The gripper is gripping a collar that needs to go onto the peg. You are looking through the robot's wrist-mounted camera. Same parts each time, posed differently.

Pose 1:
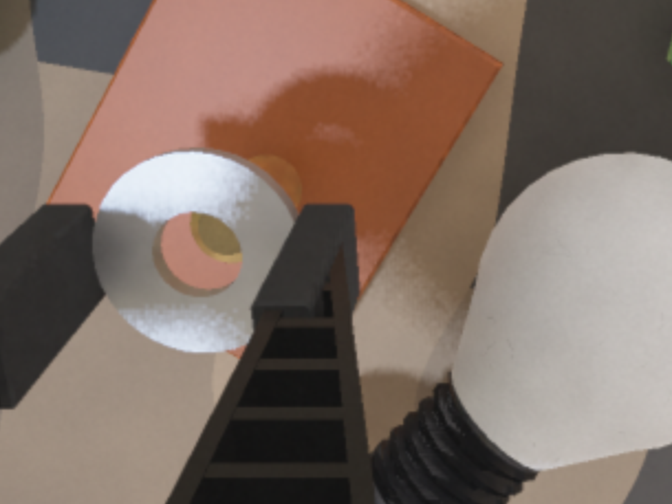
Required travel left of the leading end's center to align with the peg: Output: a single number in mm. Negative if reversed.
-0.2
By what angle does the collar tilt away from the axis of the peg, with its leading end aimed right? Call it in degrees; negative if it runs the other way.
0
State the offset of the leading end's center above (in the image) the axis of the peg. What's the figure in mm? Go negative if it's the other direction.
0.0
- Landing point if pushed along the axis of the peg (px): [224, 229]
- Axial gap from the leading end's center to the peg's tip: 10.8 mm

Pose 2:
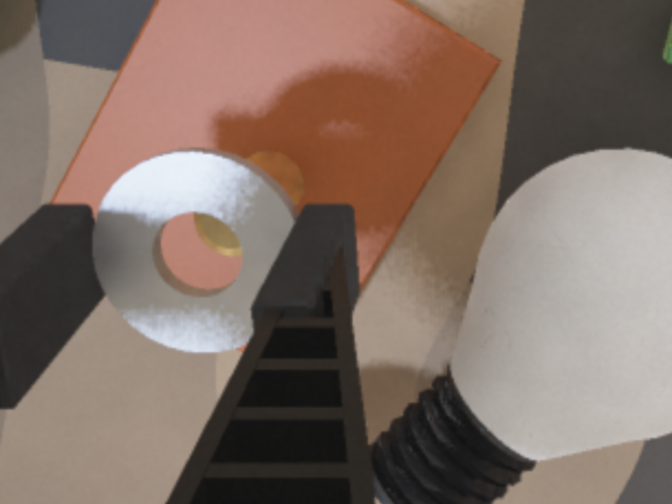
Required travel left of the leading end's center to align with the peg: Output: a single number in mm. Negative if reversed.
0.2
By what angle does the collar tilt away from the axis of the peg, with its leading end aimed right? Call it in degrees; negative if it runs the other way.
0
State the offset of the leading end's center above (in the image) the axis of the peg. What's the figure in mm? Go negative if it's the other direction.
-0.1
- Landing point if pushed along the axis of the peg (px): [230, 223]
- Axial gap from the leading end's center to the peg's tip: 14.4 mm

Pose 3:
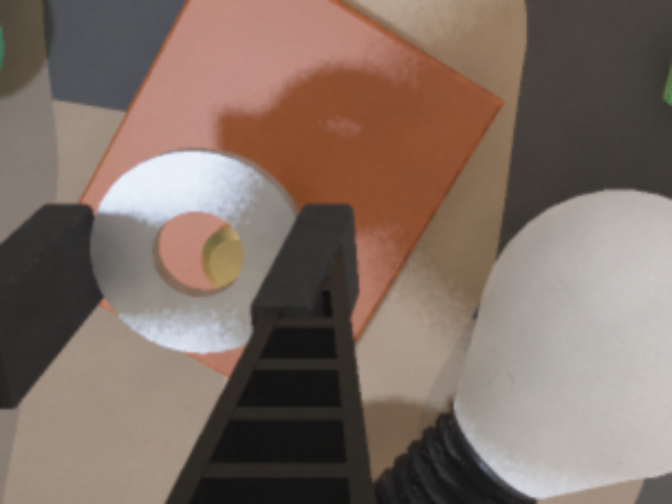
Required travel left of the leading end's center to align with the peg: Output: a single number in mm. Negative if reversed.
-0.3
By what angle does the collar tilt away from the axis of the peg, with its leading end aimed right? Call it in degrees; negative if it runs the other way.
-4
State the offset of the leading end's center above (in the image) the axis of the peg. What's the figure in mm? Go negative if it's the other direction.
7.7
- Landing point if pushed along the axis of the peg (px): [230, 223]
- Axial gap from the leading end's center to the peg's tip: 15.2 mm

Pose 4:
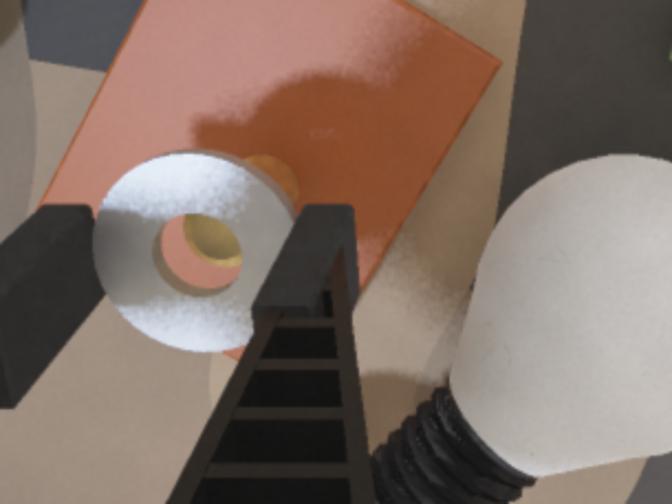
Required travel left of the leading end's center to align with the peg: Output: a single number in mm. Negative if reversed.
0.0
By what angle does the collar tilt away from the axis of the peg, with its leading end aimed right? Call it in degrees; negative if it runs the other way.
0
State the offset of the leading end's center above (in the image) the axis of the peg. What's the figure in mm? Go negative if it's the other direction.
0.0
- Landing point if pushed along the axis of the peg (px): [219, 233]
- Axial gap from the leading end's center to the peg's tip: 7.6 mm

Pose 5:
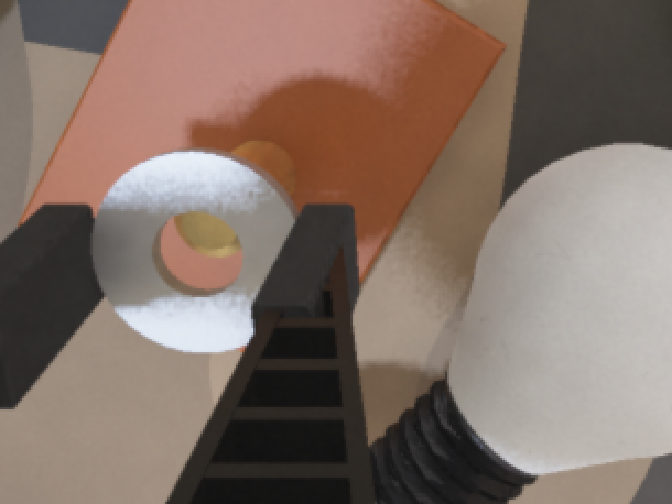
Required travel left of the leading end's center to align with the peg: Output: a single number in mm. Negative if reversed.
0.1
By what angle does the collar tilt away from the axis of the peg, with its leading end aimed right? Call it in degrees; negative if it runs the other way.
-3
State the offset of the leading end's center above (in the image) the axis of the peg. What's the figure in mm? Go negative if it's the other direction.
-3.1
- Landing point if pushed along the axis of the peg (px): [212, 240]
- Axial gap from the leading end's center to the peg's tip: 3.6 mm

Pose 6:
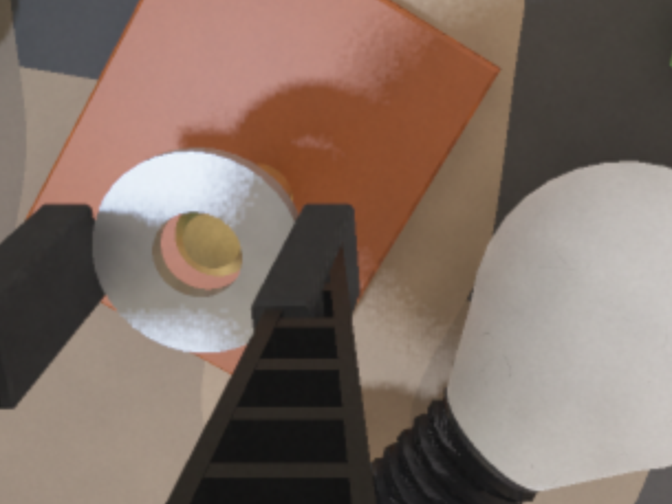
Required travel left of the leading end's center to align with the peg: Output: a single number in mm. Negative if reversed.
0.0
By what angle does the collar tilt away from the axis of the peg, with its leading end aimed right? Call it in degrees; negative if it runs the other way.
0
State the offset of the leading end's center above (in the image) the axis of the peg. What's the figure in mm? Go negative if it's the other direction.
0.0
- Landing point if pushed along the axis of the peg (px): [211, 241]
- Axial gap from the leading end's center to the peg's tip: 3.6 mm

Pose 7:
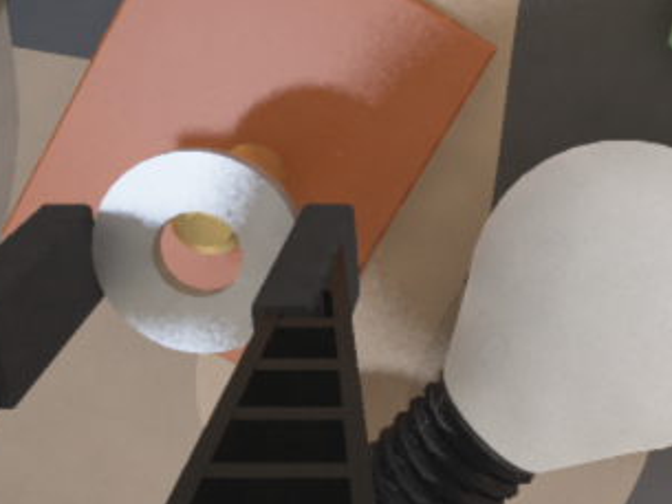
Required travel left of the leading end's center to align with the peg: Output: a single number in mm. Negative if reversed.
0.5
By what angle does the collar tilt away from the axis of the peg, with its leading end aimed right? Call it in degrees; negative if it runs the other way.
0
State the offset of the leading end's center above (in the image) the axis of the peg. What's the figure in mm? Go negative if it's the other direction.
-4.1
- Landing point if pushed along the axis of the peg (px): [210, 242]
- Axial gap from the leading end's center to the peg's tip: 2.7 mm

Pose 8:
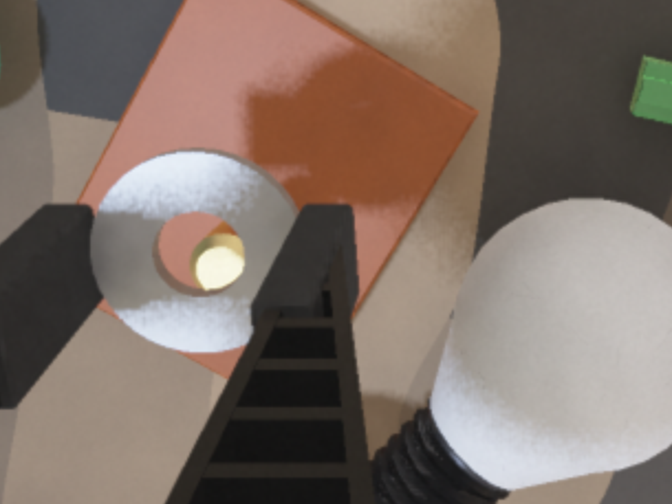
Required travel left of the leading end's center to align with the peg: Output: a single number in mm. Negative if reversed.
5.3
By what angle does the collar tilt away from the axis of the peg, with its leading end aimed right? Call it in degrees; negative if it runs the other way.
-4
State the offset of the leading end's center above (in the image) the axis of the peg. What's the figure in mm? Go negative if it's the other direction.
12.6
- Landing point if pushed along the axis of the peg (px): [245, 206]
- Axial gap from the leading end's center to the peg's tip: 25.2 mm
